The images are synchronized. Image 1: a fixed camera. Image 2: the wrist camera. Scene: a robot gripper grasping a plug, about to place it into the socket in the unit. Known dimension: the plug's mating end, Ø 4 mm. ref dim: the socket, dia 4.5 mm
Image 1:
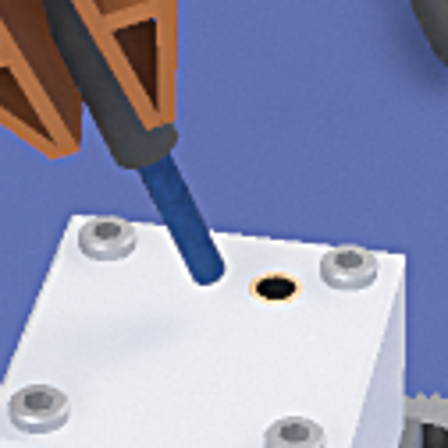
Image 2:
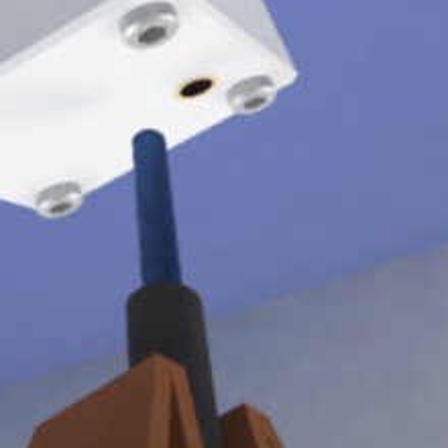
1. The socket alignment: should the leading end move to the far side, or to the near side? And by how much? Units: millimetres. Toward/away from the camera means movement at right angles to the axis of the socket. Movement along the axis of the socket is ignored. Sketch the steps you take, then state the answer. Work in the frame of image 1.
Image 1: leading end at (211, 277), socket at (276, 288)
Image 2: leading end at (148, 136), socket at (196, 87)
Let g be the gap along the axis, d the offset away from image 1's camera, and s the offset to the right in image 1
s ≈ -7.0 mm
In image 1 it looks 1.3 mm out along the axis: 0.8 g + 0.61 d + 0.01 s = 1.3
In image 2 it looks 3.0 mm out along the axis: 0.92 g - 0.2 d + 0.33 s = 3.0
Solving: g = 4.9 mm, d = -4.1 mm
=> Far side, 4.1 mm
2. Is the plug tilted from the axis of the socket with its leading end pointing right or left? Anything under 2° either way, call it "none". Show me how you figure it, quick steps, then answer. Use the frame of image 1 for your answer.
Leading end at (211, 277)
30 mm back along its center line: (100, 54)
If it were straight, that would be at (203, 42)
The difference has a component of 103.5 px left
At about 9.83 px/mm, that's 103.5 / 9.83 = 10.5 mm
Its tail end leans asin(10.5 / 30) = 20° that way, so its leading end points right
=> Right
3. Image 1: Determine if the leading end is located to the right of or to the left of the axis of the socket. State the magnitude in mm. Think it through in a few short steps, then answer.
Leading end at (211, 277), socket at (276, 288)
Gap along the axis ≈ 4.8 mm
Pushed straight in, it lands at (212, 312)
Its miss has a component of 63.9 px left
Scale that way ≈ 9.12 px/mm
Offset = 63.9 / 9.12 = 7.0 mm
=> Left, 7.0 mm
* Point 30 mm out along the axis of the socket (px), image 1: (271, 58)
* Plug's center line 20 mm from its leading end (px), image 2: (166, 330)
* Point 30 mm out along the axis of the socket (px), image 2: (310, 394)
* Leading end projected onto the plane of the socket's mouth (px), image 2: (136, 96)
